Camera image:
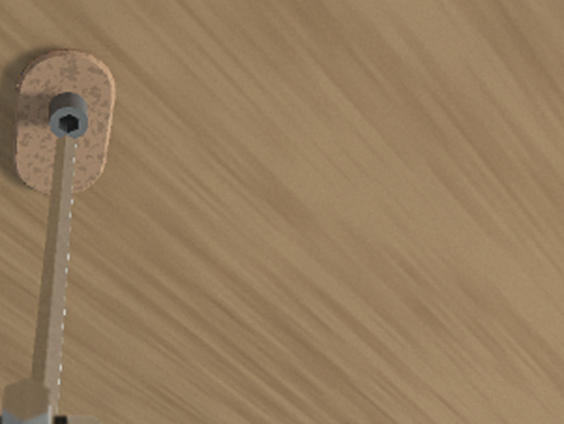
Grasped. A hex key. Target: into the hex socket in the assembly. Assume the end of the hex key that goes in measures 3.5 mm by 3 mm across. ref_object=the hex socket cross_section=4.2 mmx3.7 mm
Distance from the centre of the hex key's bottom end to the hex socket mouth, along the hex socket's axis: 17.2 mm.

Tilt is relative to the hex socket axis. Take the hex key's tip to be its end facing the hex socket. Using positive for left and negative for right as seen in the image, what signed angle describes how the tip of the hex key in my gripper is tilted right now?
-5°
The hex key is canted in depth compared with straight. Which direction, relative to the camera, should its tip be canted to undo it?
Toward the camera
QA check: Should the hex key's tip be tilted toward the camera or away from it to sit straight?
The tip should be tilted 3° toward the camera.
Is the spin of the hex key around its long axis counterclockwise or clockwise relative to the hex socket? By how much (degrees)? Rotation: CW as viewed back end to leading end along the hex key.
Can't tell exactly from this view: somewhere between 12° clockwise and 16° counterclockwise. A closer look or another angle would help.
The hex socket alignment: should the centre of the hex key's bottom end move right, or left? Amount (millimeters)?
right, 0.7 mm
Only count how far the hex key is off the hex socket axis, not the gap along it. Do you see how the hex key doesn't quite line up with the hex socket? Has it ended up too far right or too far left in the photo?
It's ended up too far left.
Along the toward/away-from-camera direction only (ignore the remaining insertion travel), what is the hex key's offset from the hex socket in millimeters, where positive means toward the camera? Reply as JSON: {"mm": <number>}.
{"mm": 7.8}
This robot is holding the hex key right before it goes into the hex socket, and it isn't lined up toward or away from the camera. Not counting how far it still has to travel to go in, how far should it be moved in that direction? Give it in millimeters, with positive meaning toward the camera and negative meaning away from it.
-7.8 mm
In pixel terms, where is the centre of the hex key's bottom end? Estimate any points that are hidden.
(66, 143)
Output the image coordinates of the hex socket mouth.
(68, 123)
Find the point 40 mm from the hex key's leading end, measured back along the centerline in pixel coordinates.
(49, 335)
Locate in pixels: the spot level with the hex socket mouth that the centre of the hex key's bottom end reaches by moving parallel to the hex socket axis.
(62, 87)
